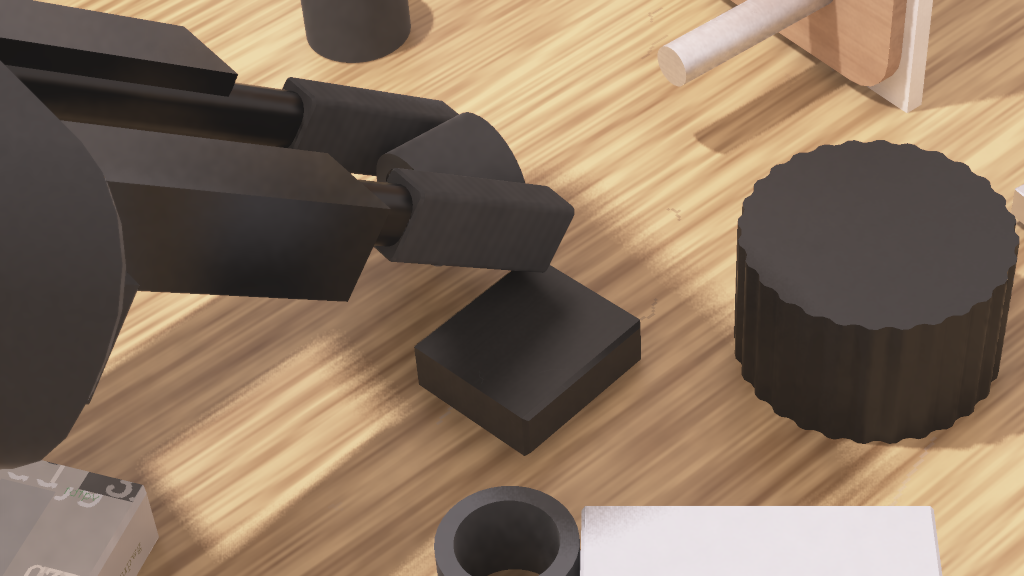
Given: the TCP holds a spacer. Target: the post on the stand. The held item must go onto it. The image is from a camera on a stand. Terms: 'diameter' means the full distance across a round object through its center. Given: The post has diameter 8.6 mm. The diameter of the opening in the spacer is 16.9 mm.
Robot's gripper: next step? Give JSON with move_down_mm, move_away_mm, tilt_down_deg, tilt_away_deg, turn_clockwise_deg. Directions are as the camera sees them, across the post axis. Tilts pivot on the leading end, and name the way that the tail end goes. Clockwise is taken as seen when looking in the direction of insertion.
{"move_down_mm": -0.3, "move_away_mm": 0.7, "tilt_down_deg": 0, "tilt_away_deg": 0, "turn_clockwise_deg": 0}
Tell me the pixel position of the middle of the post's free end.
(671, 66)
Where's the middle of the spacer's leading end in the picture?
(491, 167)
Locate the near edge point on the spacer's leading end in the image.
(514, 154)
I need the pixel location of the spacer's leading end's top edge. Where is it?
(461, 113)
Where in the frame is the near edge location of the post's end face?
(681, 60)
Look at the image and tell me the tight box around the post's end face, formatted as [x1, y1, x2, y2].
[657, 46, 686, 86]
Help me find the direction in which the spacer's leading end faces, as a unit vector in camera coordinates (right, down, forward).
[0.79, -0.46, 0.40]
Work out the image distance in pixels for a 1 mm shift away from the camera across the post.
2.6
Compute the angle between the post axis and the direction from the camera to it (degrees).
59°
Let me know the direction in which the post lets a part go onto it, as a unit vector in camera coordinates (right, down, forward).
[0.79, -0.46, 0.41]
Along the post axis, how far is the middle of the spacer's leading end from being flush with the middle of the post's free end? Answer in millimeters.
45 mm
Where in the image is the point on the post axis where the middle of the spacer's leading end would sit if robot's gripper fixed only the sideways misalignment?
(488, 166)
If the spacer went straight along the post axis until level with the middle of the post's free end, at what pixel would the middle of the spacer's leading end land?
(674, 66)
